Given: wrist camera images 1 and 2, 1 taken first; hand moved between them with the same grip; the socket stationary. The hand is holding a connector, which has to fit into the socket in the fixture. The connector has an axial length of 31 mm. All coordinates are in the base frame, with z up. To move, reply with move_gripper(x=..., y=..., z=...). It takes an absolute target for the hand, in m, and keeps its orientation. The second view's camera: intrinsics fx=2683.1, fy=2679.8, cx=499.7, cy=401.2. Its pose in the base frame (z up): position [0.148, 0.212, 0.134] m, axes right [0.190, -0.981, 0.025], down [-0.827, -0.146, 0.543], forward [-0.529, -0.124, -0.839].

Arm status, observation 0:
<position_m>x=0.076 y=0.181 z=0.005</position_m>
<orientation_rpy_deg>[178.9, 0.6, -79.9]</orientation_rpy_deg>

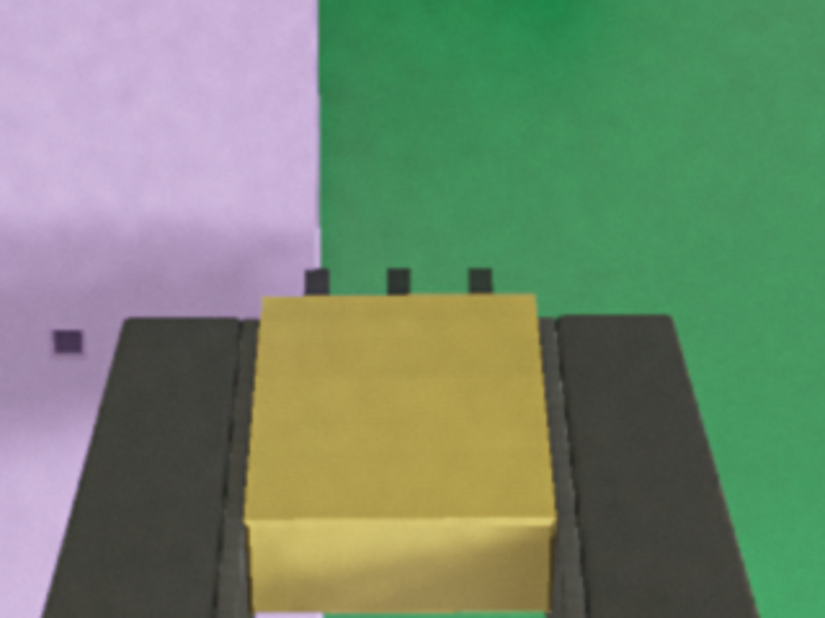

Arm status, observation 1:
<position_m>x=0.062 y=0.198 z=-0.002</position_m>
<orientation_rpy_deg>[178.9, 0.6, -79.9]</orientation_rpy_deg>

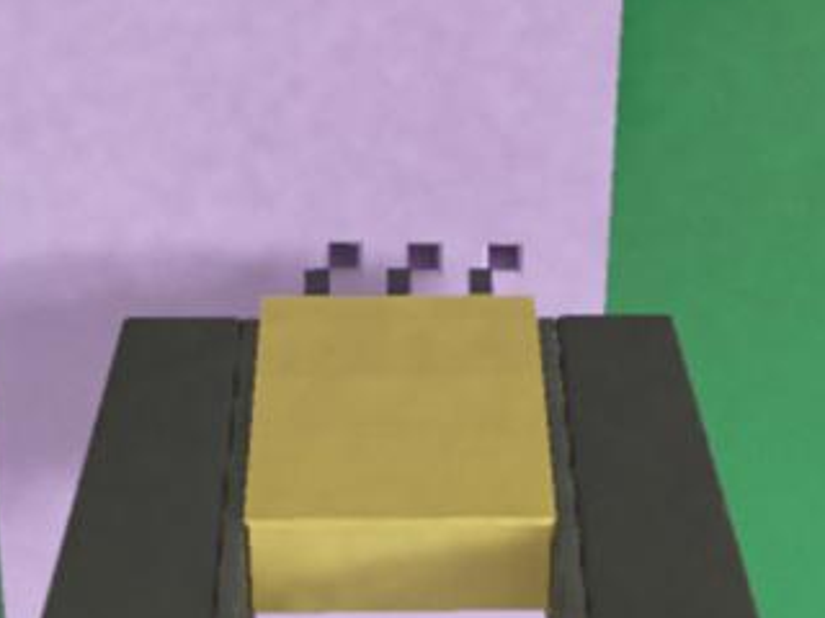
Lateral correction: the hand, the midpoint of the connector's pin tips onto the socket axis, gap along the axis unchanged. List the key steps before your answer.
Now at x=0.062 y=0.198 z=-0.002
Move by x=0.000 y=-0.002 z=0.000
x: 0.062 + 0.000 = 0.062
y: 0.198 - 0.002 = 0.196
z: -0.002 + 0.000 = -0.002
=> move_gripper(x=0.062, y=0.196, z=-0.002)

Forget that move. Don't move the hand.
move_gripper(x=0.062, y=0.198, z=-0.002)
